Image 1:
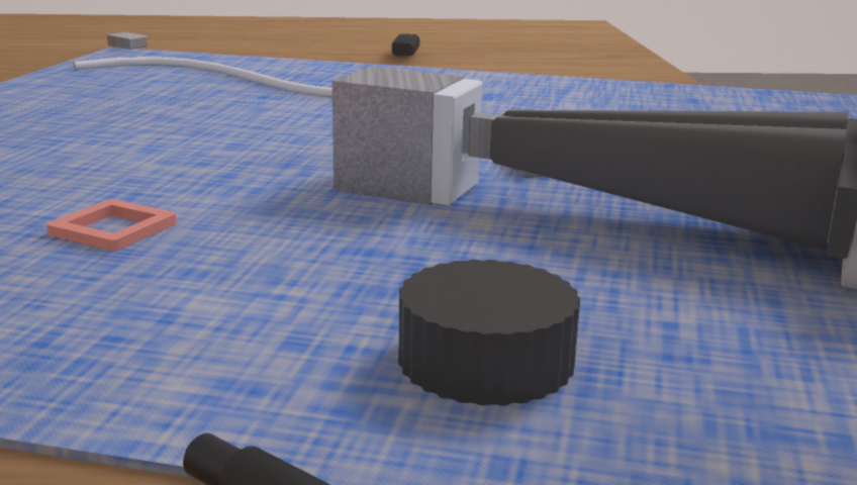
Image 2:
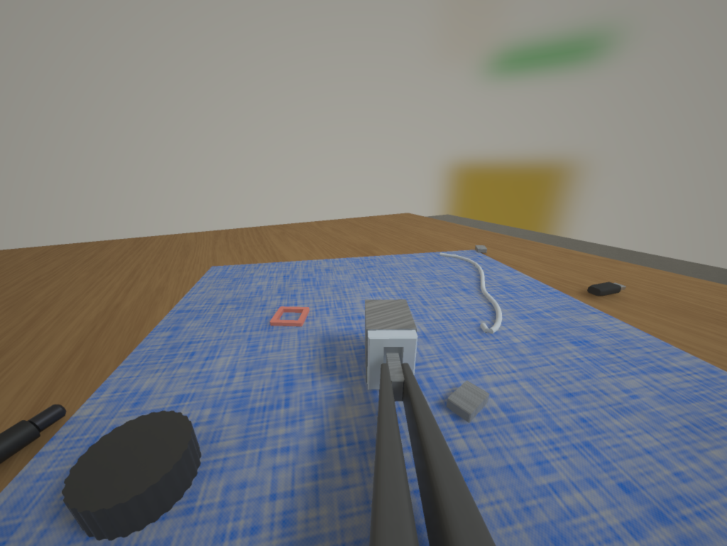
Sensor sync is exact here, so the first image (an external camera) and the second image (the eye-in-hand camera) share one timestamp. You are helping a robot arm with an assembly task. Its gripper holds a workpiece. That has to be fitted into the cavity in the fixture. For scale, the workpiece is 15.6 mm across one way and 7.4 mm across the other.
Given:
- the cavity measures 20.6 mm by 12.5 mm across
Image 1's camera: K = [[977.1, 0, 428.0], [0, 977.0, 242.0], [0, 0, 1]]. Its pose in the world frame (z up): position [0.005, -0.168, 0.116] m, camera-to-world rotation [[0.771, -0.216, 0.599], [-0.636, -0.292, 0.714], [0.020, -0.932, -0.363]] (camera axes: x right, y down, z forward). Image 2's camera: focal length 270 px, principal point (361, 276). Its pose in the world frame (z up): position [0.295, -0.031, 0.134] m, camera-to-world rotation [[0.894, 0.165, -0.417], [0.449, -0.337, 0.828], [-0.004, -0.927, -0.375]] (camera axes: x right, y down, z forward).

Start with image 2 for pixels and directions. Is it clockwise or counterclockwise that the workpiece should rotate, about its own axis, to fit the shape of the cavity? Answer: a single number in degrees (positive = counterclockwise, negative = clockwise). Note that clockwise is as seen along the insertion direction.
0
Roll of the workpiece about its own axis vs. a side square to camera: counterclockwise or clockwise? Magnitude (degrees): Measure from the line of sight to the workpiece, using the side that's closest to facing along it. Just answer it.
11° clockwise
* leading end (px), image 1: (471, 134)
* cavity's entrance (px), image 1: (468, 132)
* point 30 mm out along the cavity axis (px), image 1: (543, 141)
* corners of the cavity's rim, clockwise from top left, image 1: (463, 109), (475, 102), (473, 154), (461, 162)
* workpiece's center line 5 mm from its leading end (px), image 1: (483, 135)
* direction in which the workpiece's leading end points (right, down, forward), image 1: [-0.92, -0.16, 0.35]
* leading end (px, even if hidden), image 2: (391, 362)
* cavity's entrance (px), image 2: (393, 360)
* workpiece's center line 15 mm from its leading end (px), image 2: (394, 379)
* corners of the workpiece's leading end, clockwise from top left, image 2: (387, 353), (397, 353), (396, 371), (386, 371)
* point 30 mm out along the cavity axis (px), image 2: (399, 397)
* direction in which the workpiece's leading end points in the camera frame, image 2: [-0.02, -0.38, 0.93]
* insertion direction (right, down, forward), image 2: [-0.01, -0.37, 0.93]
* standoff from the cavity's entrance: 1.7 mm
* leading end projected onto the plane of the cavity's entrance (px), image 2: (391, 360)
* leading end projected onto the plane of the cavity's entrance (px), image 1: (467, 133)
